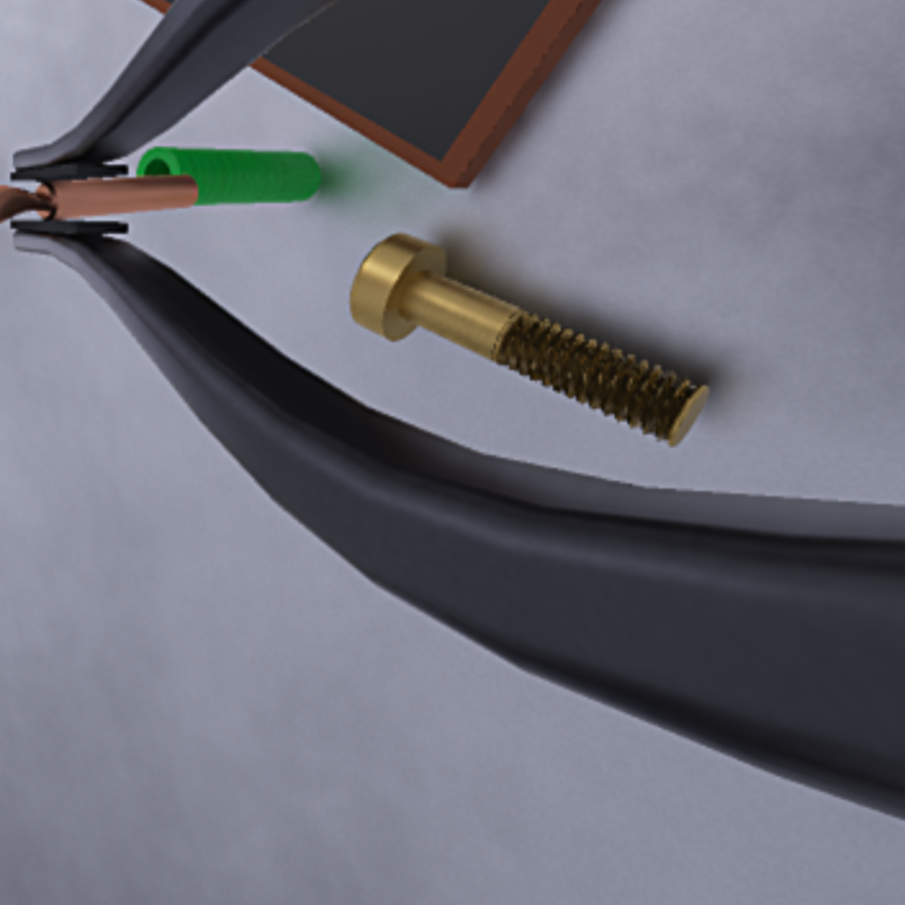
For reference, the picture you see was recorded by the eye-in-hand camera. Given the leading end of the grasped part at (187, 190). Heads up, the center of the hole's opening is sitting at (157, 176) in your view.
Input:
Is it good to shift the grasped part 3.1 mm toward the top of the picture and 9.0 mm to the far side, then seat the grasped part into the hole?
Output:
No. Tilt the grasped part's back end 2 deg toward the top of the picture, pivoting on its leading end. Then make that move, and push it straight in.

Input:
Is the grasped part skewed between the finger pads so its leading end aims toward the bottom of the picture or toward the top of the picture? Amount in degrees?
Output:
Up, 4 deg

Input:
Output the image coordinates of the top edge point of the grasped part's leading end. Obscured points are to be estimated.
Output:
(187, 177)

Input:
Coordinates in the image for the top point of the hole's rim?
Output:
(157, 158)

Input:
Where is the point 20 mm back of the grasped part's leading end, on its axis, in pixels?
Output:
(116, 196)

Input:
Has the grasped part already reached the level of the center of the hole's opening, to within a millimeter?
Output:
Yes

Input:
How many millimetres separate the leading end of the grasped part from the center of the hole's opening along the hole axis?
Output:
0.3 mm

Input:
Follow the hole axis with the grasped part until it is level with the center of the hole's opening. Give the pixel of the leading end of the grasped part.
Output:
(188, 190)

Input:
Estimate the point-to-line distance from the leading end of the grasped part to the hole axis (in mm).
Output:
9.5 mm
